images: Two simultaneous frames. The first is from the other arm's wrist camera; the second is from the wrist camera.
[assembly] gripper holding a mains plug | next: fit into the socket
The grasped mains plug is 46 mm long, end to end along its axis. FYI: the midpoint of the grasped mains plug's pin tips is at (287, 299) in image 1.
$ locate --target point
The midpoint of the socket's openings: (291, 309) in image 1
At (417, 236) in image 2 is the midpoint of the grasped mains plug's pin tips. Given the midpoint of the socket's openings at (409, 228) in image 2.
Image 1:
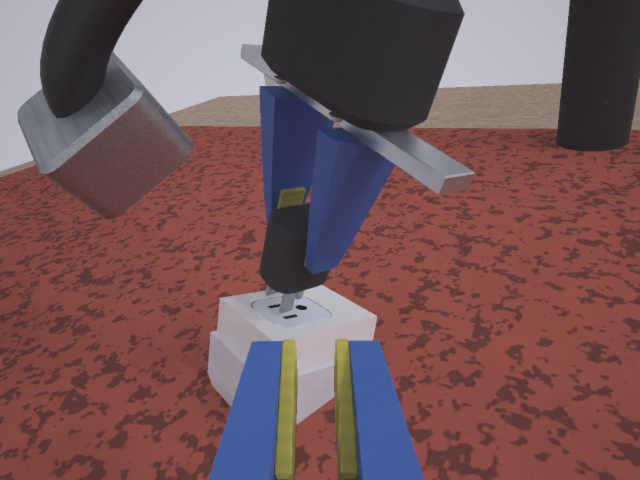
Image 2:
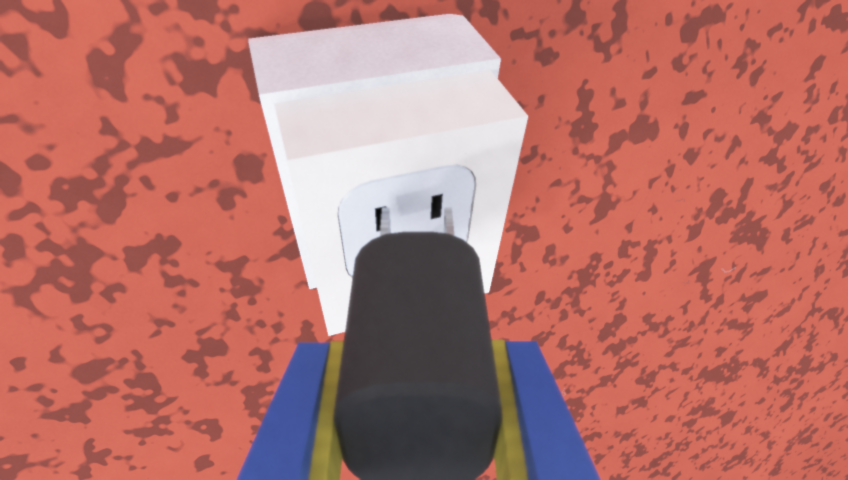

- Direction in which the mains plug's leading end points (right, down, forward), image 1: [-0.21, 0.81, 0.55]

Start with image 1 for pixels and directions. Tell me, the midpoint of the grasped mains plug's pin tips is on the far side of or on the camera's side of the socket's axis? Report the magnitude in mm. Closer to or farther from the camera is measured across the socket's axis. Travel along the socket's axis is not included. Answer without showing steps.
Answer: 1.9 mm to the camera's side

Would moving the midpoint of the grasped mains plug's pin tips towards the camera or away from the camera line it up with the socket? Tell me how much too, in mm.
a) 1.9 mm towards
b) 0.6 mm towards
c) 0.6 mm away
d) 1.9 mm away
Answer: d
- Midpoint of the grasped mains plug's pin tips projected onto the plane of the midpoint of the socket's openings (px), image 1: (286, 310)
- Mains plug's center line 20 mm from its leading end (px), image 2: (417, 308)
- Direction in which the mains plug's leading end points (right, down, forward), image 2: [-0.01, -0.66, 0.75]
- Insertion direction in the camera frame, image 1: [-0.13, 0.96, 0.26]

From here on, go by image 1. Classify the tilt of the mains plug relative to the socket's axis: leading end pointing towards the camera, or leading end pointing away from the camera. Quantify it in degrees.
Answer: 18.9° away

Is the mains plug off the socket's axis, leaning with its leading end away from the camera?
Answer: Yes
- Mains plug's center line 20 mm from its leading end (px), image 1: (295, 266)
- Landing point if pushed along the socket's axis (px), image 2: (409, 219)

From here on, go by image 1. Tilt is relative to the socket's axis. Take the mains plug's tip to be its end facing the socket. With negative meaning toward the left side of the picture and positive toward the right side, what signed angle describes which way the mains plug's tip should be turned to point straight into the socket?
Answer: +5.1°

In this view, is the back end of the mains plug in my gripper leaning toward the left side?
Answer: No
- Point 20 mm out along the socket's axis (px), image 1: (296, 270)
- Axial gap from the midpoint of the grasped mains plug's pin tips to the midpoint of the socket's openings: 5.6 mm

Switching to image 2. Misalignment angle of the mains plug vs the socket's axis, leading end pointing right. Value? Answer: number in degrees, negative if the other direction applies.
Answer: 15.2

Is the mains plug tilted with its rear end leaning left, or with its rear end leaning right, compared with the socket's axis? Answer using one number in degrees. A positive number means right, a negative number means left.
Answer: -15.2

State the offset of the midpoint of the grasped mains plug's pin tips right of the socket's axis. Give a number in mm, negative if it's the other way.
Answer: 0.9

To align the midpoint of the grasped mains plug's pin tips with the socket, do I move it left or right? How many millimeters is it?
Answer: 0.9 mm left
